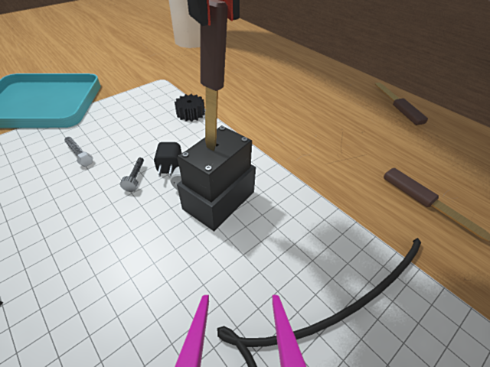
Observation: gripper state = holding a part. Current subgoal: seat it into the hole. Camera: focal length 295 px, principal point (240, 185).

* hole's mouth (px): (212, 142)
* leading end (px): (210, 149)
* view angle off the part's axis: 56 deg
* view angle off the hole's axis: 51 deg
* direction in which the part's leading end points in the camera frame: [-0.09, 0.75, 0.66]
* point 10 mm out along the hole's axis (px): (212, 134)
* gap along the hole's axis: 1.3 mm
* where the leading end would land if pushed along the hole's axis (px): (210, 150)
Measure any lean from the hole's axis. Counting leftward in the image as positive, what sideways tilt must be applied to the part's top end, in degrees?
5°
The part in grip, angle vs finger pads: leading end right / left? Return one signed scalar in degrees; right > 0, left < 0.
-7
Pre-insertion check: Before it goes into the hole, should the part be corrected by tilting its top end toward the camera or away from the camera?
Its top end should be tilted 6° toward the camera.
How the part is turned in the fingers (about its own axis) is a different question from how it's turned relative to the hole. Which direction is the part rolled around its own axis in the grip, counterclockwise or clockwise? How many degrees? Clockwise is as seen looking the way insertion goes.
Hard to tell from this view: probably between 18 deg counterclockwise and 48 deg counterclockwise. A closer look or another angle would help.
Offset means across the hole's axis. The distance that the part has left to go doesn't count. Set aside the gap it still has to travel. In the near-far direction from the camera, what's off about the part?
It's too near the camera.
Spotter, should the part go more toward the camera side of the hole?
No
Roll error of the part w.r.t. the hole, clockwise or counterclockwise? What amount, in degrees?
Unclear from this view: probably between 23 deg clockwise and 7 deg counterclockwise. A closer look or another angle would help.
